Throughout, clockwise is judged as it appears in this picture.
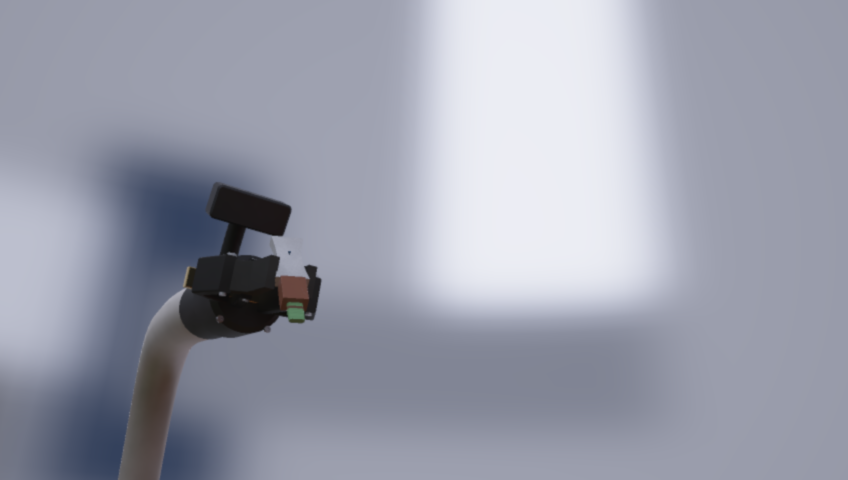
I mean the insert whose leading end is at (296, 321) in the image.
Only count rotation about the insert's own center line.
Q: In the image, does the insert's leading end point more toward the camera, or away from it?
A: toward
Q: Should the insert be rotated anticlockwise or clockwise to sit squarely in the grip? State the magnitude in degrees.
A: 13 degrees clockwise
